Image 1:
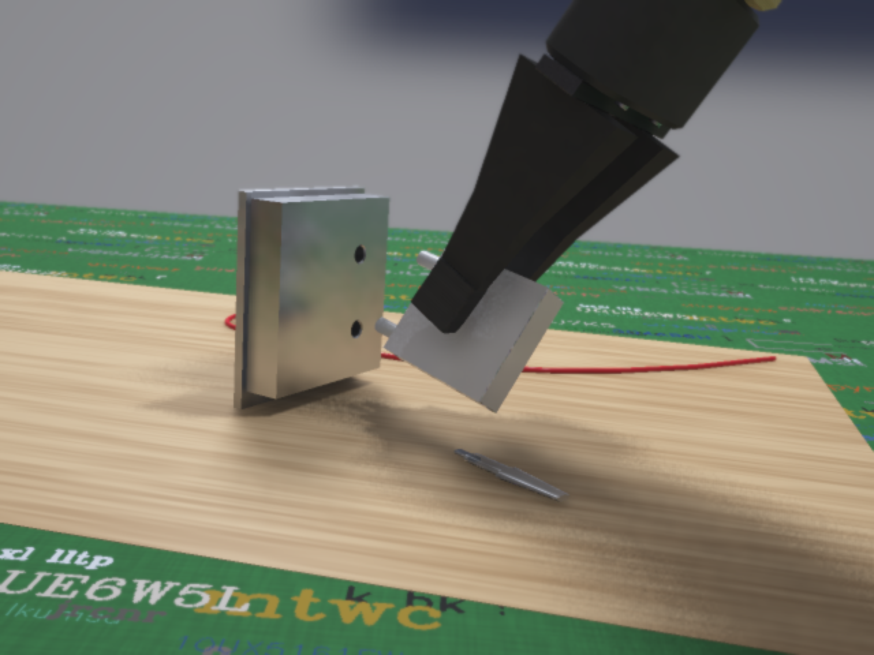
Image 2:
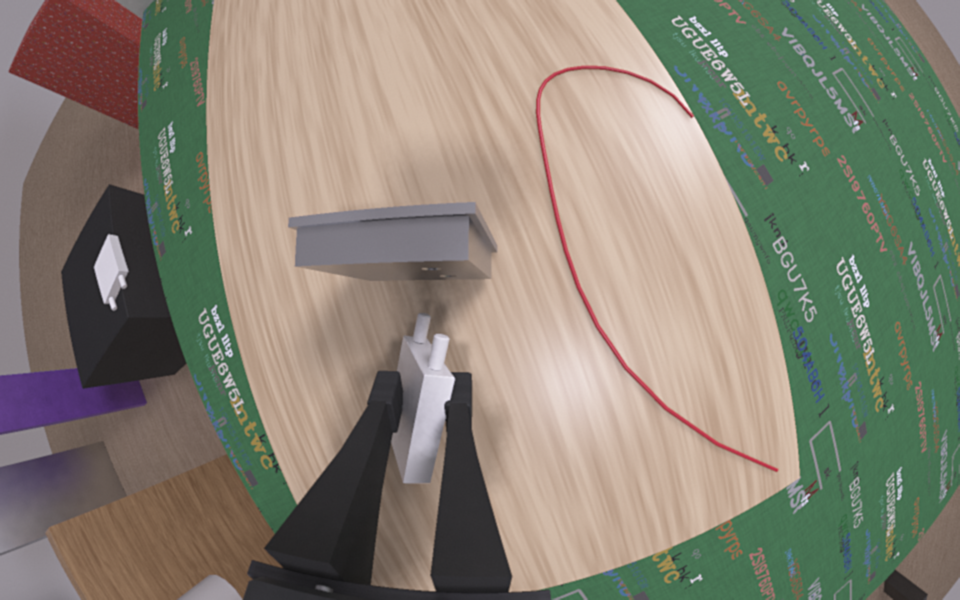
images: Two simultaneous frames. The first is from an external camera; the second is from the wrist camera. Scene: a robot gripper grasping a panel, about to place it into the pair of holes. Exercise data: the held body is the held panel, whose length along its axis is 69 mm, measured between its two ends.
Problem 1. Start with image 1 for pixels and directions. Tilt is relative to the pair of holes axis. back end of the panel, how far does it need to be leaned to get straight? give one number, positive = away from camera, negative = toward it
+13°
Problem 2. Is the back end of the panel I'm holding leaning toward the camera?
Yes.
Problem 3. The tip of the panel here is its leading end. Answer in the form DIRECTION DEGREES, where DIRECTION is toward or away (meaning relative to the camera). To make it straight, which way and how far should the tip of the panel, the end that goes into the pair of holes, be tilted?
toward 13
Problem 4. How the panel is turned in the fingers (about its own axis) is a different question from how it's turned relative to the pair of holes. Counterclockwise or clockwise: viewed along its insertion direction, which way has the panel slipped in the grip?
It has slipped clockwise in the grip.
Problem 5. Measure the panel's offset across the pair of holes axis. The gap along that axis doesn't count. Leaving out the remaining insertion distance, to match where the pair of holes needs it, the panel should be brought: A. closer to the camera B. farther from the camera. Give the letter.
B
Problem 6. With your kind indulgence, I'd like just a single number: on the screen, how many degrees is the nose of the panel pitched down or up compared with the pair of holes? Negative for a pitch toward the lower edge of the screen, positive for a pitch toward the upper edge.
+12°
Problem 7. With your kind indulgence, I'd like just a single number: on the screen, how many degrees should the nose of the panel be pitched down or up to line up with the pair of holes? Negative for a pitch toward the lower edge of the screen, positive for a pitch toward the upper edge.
-12°
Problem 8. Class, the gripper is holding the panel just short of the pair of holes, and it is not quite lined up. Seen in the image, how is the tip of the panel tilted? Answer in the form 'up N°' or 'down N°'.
up 12°
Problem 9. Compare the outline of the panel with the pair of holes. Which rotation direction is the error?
Clockwise
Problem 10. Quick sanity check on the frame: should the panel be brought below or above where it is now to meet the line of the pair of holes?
Below
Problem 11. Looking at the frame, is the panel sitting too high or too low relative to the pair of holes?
Too high
